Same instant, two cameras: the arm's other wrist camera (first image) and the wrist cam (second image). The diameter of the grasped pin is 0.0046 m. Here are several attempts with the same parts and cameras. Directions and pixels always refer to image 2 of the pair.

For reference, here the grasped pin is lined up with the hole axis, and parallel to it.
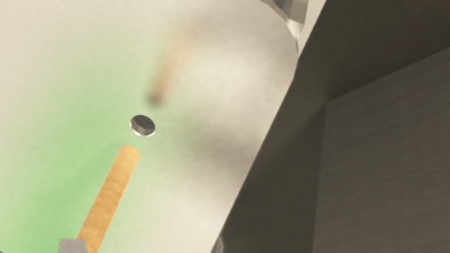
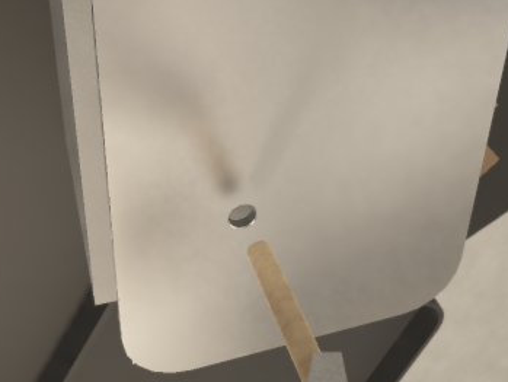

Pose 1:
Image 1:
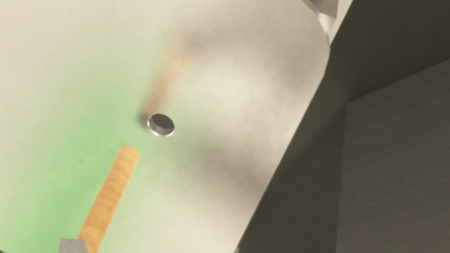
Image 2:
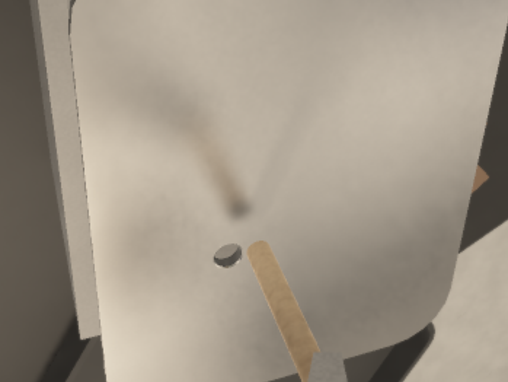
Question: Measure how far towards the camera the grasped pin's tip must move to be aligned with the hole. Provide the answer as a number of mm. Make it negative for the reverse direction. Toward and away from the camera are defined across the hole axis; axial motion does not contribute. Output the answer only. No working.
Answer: -4
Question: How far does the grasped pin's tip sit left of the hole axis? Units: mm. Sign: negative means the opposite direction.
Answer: -6
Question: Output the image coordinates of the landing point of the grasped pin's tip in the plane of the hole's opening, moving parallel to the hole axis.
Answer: (248, 229)
